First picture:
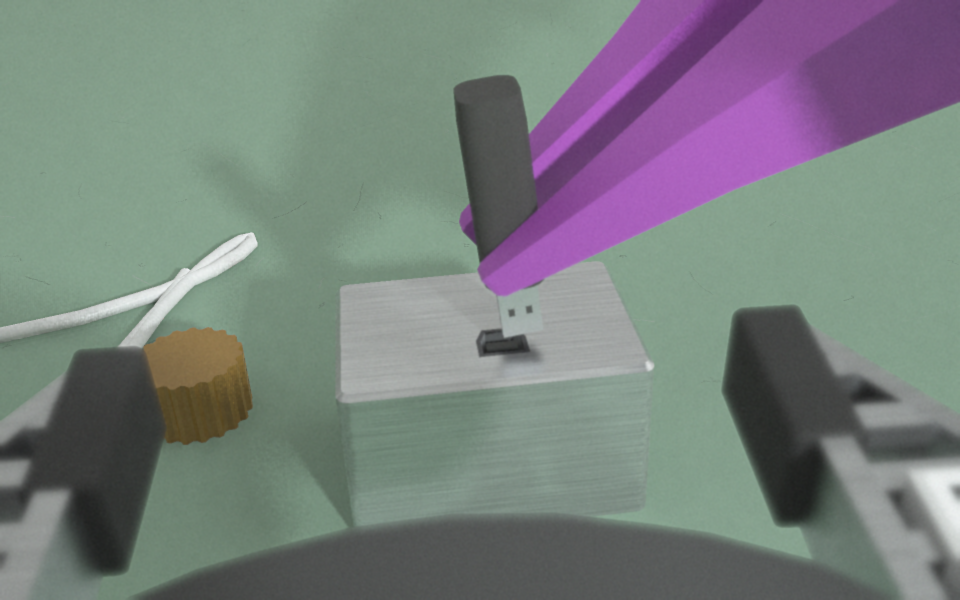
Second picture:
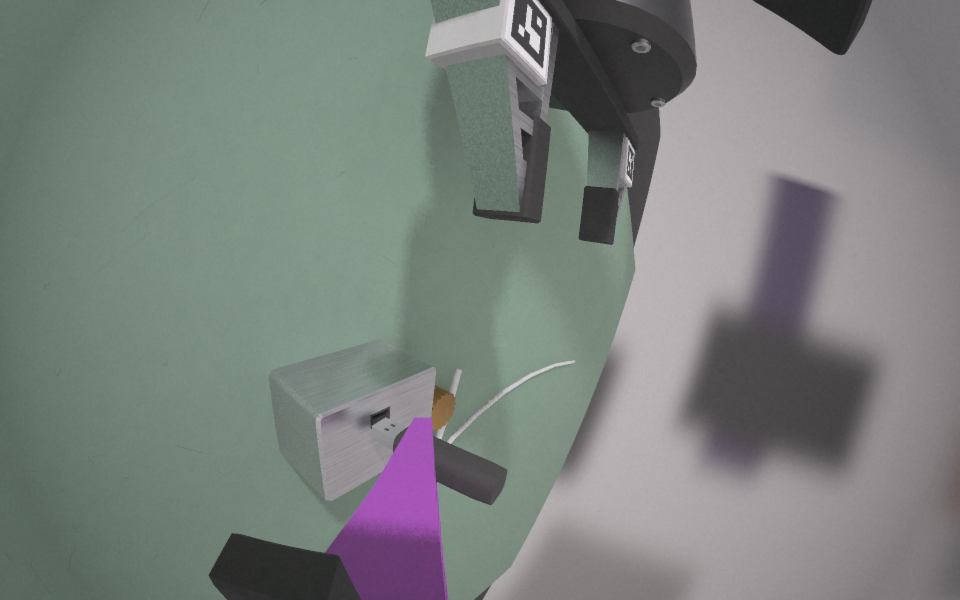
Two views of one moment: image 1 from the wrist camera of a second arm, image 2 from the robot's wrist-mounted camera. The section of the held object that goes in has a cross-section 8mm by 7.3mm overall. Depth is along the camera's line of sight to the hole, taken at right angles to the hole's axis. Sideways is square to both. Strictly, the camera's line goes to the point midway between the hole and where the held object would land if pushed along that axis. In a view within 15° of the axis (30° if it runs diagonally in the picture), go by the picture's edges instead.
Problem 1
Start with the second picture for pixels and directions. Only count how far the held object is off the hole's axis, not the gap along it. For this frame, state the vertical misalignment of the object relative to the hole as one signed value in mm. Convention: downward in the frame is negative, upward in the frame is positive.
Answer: -3.2 mm
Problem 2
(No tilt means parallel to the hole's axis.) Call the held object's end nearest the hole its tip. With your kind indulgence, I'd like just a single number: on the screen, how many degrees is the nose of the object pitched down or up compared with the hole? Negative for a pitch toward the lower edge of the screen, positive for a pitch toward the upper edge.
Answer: -5°
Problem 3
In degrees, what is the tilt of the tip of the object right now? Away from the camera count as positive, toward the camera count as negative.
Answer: -3°
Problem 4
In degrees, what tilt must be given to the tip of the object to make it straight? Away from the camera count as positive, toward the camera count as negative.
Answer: +3°
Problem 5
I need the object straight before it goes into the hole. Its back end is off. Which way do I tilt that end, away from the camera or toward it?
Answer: Toward the camera.
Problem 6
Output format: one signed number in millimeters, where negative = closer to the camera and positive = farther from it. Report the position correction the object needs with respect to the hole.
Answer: 2.6
